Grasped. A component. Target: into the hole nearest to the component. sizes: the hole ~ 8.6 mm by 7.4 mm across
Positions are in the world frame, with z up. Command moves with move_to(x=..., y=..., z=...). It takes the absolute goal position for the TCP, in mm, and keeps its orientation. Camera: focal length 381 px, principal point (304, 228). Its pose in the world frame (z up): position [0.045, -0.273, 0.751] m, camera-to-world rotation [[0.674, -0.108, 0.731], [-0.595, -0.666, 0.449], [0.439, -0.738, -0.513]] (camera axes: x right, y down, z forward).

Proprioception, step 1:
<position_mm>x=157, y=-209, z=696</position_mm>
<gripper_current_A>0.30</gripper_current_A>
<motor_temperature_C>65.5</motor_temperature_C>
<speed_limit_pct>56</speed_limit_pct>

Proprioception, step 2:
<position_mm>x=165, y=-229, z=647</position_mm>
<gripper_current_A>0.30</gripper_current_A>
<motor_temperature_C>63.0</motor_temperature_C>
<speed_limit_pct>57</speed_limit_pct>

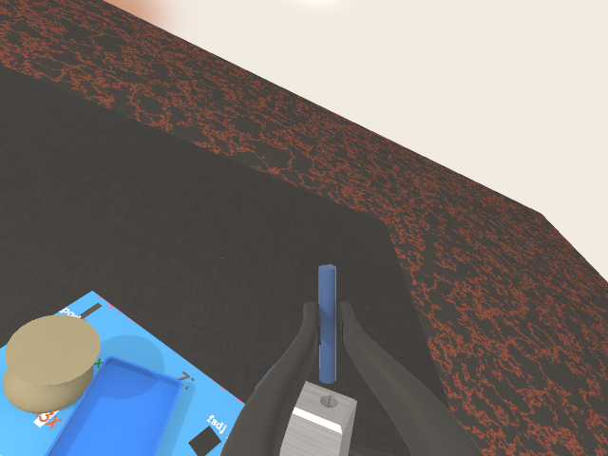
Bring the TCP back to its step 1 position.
move_to(x=157, y=-209, z=696)
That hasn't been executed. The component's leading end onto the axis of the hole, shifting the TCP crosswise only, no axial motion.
move_to(x=161, y=-233, z=649)
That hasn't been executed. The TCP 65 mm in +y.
move_to(x=165, y=-164, z=647)
